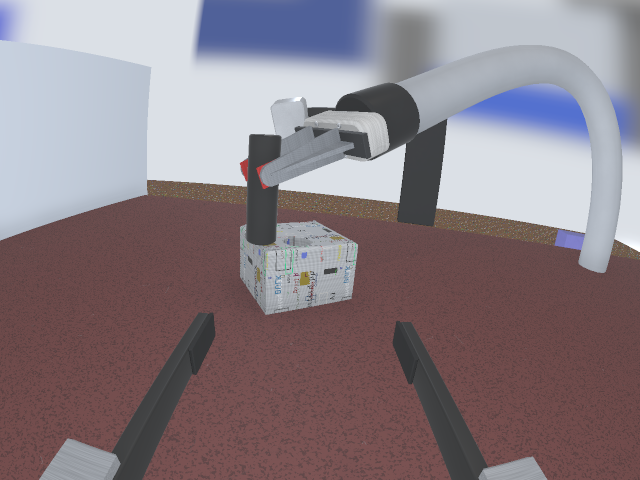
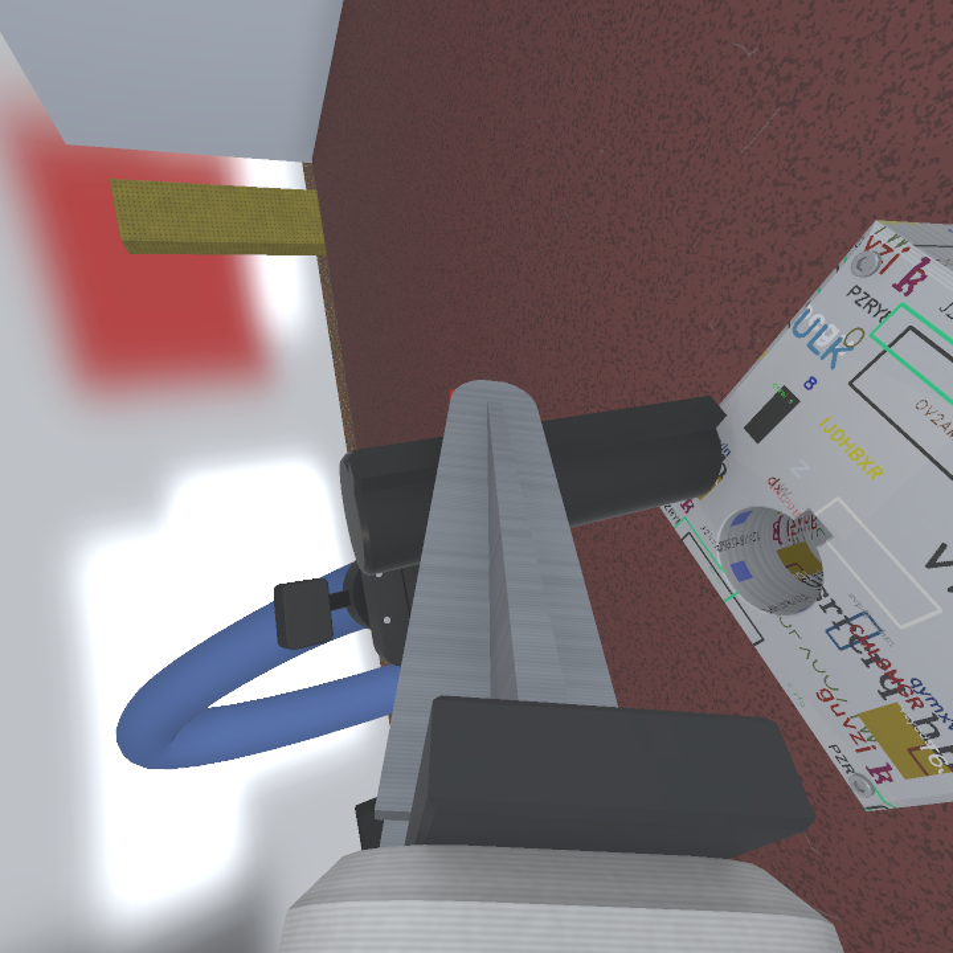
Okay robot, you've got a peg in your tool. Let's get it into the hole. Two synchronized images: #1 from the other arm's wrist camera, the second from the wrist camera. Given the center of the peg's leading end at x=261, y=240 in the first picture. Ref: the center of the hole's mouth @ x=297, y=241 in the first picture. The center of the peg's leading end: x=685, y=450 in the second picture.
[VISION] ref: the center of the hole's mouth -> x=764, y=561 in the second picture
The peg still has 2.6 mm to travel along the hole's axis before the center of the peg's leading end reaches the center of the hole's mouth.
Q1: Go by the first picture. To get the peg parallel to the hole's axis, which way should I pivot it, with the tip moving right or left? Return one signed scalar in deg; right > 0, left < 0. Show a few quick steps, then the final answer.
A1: Tip at x=261, y=240
50 mm back along its center line: x=262, y=184
If it were straight, that would be at x=263, y=183
The difference has a component of 0.2 px right
At about 1.18 px/mm, that's 0.2 / 1.18 = 0.2 mm
Its back end leans asin(0.2 / 50) = 0° that way
Final answer: 0
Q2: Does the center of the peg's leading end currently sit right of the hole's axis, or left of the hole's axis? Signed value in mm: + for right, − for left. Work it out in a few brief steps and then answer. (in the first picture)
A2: Tip at x=261, y=240, hole at x=297, y=241
Gap along the axis ≈ 2.6 mm
Pushed straight in, it lands at x=261, y=243
Its miss has a component of 36.3 px left
Scale that way ≈ 1.11 px/mm
Offset = 36.3 / 1.11 = 32.7 mm
Final answer: -32.7
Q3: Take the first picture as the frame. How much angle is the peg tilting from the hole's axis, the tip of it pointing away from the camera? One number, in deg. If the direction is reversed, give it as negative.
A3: 3
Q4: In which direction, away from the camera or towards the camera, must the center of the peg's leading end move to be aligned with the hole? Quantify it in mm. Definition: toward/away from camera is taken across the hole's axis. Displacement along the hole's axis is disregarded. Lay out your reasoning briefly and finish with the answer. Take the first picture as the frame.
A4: The first picture: tip at x=261, y=240, hole at x=297, y=241
The second picture: tip at x=685, y=450, hole at x=764, y=561
Let g be the gap along the axis, d the offset away from the first picture's camera, and s the offset to the right in the first picture
s ≈ -32.7 mm
In the first picture it looks -1.0 mm out along the axis: 0.95 g + 0.31 d + 0.02 s = -1.0
In the second picture it looks 5.2 mm out along the axis: 0.65 g - 0.75 d + 0.11 s = 5.2
Solving: g = 2.7 mm, d = -9.4 mm
Final answer: 9.4 mm away
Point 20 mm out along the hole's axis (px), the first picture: x=298, y=220
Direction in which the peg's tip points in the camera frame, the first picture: [-0.08, 0.94, 0.34]
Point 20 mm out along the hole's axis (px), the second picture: x=705, y=579
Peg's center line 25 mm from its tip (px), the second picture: x=609, y=464
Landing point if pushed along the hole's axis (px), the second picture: x=692, y=448
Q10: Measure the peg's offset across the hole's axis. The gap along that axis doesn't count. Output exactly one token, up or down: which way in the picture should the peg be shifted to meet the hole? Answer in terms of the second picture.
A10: down
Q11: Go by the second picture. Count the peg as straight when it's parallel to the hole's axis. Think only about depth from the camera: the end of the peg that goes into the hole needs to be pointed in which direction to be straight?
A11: Away from the camera
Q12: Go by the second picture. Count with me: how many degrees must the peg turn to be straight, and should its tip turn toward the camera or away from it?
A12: 3 degrees, away from the camera.
